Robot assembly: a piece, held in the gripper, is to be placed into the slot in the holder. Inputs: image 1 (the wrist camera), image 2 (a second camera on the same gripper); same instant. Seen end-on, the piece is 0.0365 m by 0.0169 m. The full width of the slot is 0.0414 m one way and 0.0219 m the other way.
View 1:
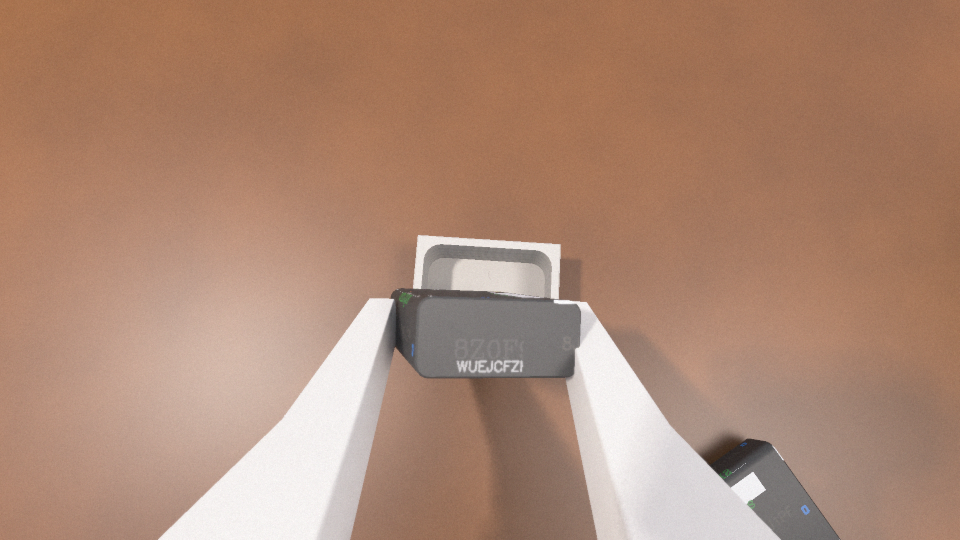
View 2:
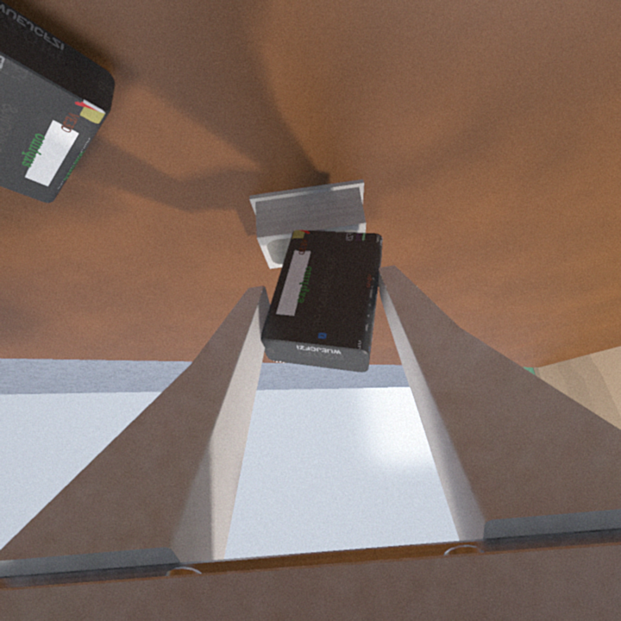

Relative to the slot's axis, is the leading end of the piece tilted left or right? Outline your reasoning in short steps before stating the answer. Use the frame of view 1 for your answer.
Leading end at (450, 318)
50 mm back along its center line: (500, 338)
If it were straight, that would be at (440, 286)
The difference has a component of 60.6 px right
At about 4.72 px/mm, that's 60.6 / 4.72 = 12.8 mm
Its back end leans asin(12.8 / 50) = 15° that way, so its leading end points left
Final answer: Left
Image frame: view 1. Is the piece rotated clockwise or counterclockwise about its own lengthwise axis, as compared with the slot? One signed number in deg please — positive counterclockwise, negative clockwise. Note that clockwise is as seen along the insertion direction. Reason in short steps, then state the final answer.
Across its leading end, its midline runs from (449, 344) to (451, 291)
Matched to the slot, that would run from (448, 344) to (453, 291)
So it's rolled about 3° counterclockwise
Final answer: 3
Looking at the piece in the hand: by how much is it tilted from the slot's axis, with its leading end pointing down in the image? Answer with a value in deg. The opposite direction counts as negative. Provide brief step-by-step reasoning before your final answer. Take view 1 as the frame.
Leading end at (450, 318)
50 mm back along its center line: (500, 338)
If it were straight, that would be at (440, 286)
The difference has a component of 49.3 px down in the image
At about 4.68 px/mm, that's 49.3 / 4.68 = 10.5 mm
Its back end leans asin(10.5 / 50) = 12° that way, so its leading end points up in the image
Final answer: -12
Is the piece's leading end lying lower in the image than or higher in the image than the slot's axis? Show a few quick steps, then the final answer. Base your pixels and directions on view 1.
Leading end at (450, 318), slot at (486, 280)
Gap along the axis ≈ 9.1 mm
Pushed straight in, it lands at (452, 321)
Its miss has a component of 41.9 px down in the image
Scale that way ≈ 3.11 px/mm
Offset = 41.9 / 3.11 = 13.5 mm
Final answer: Lower
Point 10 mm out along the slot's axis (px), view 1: (487, 273)
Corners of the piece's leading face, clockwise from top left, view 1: (392, 289), (508, 293), (506, 345), (389, 344)
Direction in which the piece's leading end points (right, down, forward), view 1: [-0.26, 0.00, 0.97]
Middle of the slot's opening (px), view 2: (313, 248)
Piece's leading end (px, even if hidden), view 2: (337, 245)
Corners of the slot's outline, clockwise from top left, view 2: (264, 241), (359, 228), (358, 254), (273, 265)
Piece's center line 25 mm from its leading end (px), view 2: (326, 294)
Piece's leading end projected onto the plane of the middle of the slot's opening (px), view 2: (334, 227)
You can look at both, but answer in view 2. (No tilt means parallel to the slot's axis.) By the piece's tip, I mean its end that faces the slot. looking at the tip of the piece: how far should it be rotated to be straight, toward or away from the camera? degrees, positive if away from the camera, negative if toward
-12°
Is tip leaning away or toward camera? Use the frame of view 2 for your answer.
away
